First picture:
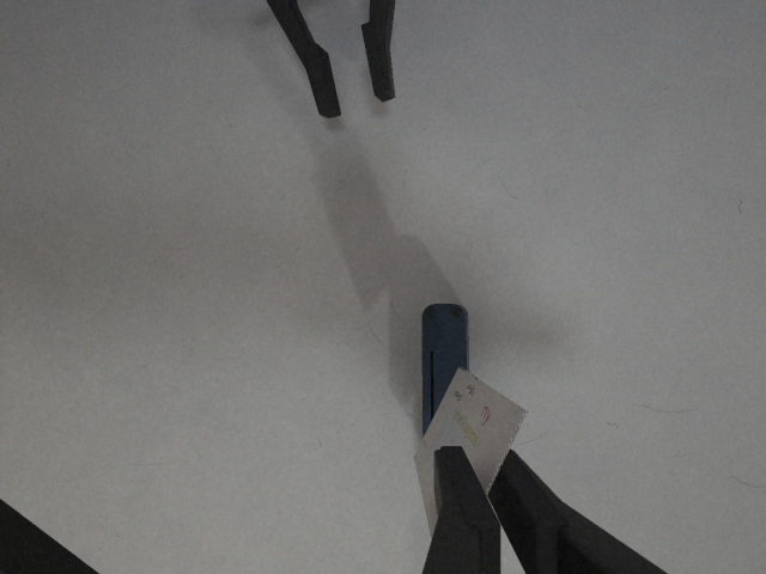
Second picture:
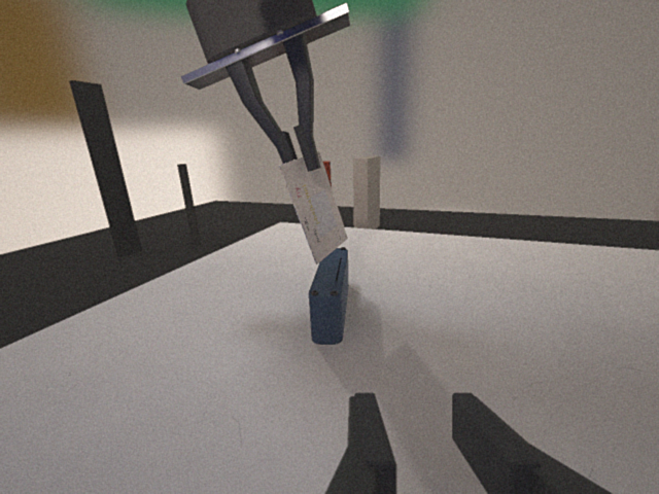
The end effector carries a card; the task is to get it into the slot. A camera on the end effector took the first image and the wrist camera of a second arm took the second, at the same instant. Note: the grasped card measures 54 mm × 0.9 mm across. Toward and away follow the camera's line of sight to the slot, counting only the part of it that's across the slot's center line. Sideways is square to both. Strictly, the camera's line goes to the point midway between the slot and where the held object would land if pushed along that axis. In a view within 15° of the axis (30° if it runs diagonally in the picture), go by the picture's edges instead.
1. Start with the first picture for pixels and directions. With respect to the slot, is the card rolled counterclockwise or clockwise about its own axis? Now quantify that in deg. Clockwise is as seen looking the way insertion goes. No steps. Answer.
Clockwise, 28°

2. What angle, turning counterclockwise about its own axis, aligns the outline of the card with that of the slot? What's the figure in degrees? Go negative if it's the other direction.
28

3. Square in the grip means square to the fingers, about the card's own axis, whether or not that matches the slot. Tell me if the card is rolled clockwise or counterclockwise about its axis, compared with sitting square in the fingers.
Clockwise

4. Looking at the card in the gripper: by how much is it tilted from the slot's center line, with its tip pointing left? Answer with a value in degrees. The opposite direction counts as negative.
14

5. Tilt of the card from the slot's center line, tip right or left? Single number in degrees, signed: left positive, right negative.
14

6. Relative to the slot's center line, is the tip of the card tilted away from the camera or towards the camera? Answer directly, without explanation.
Away
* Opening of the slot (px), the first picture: (432, 398)
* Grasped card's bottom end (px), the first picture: (437, 411)
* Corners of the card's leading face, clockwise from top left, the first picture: (458, 368), (459, 369), (416, 455), (414, 454)
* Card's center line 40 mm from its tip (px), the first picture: (452, 438)
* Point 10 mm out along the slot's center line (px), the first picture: (429, 402)
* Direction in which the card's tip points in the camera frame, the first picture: [0.00, 0.08, 1.00]
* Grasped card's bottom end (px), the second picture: (333, 250)
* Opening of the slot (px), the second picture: (338, 268)
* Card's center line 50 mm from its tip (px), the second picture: (314, 198)
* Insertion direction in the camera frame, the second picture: [0.04, 0.95, 0.32]
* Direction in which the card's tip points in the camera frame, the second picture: [0.32, 0.90, 0.30]
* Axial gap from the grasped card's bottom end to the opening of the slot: 16.5 mm
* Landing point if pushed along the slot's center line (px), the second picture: (333, 267)
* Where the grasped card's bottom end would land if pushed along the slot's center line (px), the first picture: (440, 402)

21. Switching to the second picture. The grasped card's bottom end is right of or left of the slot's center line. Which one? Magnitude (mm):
Left, 4.7 mm

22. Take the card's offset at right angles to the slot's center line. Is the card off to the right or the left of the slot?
It's off to the left.
